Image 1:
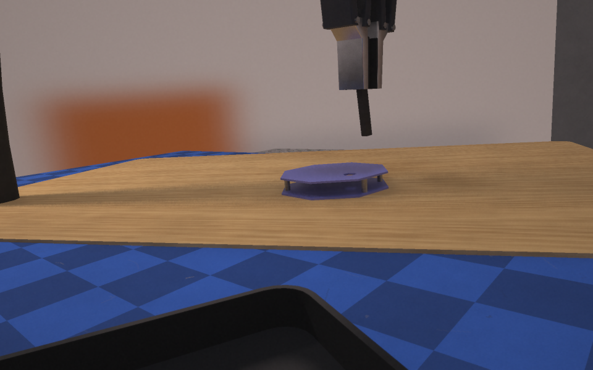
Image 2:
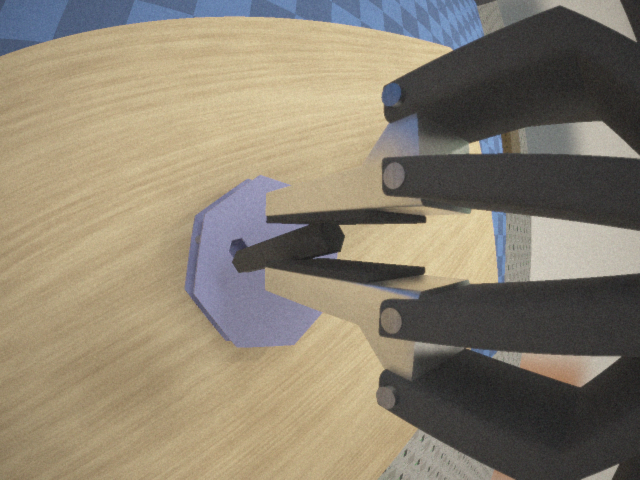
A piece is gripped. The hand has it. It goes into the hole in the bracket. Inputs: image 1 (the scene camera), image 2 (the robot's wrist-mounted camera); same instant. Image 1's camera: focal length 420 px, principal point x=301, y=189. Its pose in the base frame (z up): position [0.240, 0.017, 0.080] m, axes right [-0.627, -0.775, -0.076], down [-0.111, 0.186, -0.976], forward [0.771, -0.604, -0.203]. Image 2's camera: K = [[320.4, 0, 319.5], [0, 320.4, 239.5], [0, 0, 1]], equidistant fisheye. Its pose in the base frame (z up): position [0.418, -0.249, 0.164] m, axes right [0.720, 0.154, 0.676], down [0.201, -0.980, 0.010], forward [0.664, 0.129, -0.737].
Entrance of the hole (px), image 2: x=239, y=249
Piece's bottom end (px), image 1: x=366, y=134
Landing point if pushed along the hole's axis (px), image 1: x=368, y=174
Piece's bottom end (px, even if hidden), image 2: x=242, y=261
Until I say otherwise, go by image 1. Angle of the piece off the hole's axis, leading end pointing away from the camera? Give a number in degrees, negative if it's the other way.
+11
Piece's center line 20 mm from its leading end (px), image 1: x=364, y=111
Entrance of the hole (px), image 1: x=349, y=174
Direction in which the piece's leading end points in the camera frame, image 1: [0.16, 0.91, 0.37]
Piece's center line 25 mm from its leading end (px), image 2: x=274, y=252
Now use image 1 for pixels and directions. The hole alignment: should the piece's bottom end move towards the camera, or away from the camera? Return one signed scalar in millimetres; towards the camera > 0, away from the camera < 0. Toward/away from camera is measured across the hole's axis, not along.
-5
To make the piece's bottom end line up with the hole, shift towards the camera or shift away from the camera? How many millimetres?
5 mm away
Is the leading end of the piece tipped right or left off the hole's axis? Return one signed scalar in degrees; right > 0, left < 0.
+4
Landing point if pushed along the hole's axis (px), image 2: x=210, y=257
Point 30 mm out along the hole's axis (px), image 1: x=348, y=139
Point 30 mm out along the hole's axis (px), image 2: x=270, y=251
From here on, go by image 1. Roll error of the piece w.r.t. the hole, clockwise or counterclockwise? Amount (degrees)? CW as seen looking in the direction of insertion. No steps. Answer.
13 degrees clockwise
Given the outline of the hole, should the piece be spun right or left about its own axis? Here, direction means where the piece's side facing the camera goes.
Right
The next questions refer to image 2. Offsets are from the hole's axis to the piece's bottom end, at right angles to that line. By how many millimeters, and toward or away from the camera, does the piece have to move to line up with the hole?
16 mm away from the camera.
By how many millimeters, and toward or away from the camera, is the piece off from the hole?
16 mm toward the camera.
